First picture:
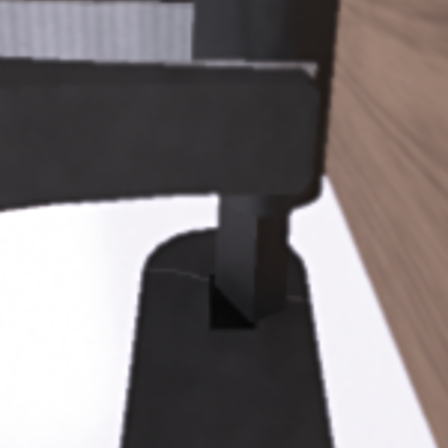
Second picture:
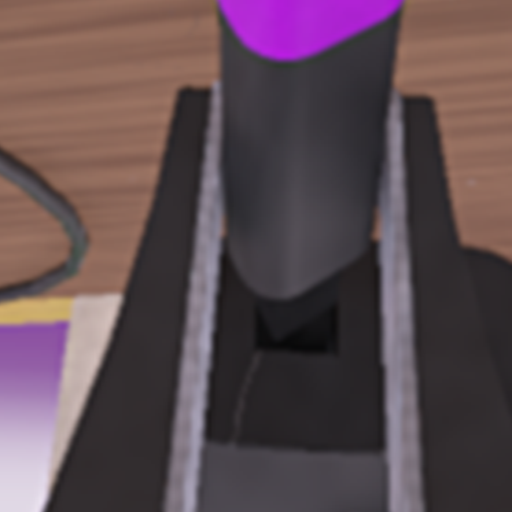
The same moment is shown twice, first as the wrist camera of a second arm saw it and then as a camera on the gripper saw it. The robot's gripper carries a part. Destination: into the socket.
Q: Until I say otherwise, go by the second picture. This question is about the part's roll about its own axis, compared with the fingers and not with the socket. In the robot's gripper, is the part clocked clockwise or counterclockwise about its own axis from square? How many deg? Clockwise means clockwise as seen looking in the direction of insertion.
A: Counterclockwise, 32°
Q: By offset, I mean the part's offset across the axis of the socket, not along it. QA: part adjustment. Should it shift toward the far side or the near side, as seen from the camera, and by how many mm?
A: Near side, 1 mm
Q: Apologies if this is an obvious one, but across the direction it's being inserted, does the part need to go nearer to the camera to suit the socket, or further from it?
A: nearer
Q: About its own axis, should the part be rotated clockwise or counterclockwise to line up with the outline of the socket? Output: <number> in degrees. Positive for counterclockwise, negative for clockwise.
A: -32
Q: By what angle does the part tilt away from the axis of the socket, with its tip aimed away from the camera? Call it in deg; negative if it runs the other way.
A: -1
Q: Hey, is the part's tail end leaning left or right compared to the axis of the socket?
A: Left
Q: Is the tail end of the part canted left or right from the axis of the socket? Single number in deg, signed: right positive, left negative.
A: -2
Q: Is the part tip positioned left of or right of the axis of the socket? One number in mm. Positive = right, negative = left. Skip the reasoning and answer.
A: 0
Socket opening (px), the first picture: [234, 301]
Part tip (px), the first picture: [249, 298]
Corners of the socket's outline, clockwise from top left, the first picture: [210, 276], [256, 276], [260, 328], [209, 328]
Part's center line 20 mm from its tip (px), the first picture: [261, 55]
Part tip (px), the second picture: [296, 302]
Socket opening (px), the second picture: [296, 322]
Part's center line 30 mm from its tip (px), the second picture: [309, 38]
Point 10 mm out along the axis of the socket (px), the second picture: [305, 252]
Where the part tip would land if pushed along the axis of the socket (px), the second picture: [296, 304]
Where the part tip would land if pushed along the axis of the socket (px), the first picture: [249, 300]
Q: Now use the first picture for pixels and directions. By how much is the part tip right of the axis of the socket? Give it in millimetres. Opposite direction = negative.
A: 1
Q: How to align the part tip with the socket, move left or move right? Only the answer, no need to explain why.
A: Left
